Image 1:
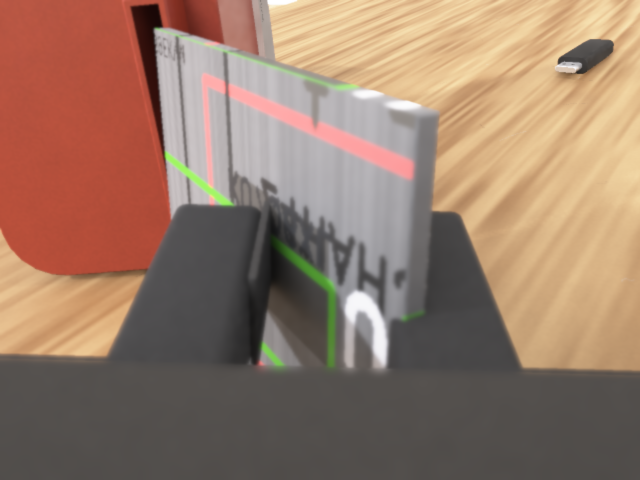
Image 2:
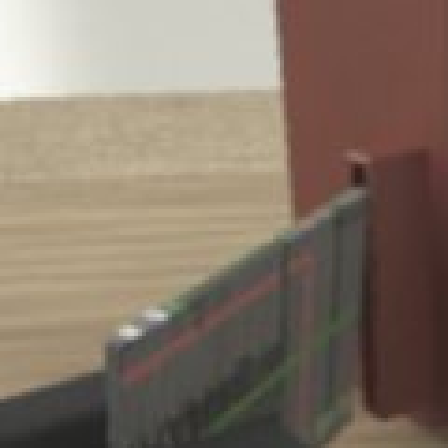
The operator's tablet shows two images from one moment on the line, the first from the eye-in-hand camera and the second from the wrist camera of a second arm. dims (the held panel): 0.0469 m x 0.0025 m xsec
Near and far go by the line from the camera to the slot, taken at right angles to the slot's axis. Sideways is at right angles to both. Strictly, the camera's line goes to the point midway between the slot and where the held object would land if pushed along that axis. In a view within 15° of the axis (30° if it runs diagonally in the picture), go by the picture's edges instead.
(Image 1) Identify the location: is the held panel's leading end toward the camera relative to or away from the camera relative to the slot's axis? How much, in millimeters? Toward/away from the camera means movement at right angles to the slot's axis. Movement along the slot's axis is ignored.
Away, 2.0 mm
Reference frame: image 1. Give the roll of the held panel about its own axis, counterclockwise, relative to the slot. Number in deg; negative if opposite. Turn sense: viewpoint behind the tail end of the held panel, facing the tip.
-7
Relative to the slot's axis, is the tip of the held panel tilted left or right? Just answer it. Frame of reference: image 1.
Left
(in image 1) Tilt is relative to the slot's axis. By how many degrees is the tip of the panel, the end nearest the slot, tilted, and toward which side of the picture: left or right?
23° to the left
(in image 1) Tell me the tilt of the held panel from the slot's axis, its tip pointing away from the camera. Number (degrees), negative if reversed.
+21
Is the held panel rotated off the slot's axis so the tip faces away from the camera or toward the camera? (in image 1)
Away
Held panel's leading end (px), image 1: [172, 161]
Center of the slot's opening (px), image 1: [173, 144]
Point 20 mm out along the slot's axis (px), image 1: [147, 187]
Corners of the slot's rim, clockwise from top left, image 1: [130, 6], [158, 3], [209, 259], [185, 261]
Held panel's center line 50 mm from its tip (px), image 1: [301, 266]
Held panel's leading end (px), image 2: [354, 310]
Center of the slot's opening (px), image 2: [364, 295]
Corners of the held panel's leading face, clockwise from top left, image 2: [357, 187], [369, 190], [352, 420], [340, 417]
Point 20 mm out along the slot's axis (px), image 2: [272, 323]
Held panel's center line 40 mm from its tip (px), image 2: [247, 400]
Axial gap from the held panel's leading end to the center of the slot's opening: 2.5 mm
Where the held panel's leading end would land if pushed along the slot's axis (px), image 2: [365, 307]
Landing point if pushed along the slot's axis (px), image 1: [175, 157]
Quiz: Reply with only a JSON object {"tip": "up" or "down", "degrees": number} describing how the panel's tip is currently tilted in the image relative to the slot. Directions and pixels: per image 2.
{"tip": "up", "degrees": 12}
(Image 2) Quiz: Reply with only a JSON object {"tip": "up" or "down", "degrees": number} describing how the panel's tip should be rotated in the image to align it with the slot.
{"tip": "down", "degrees": 12}
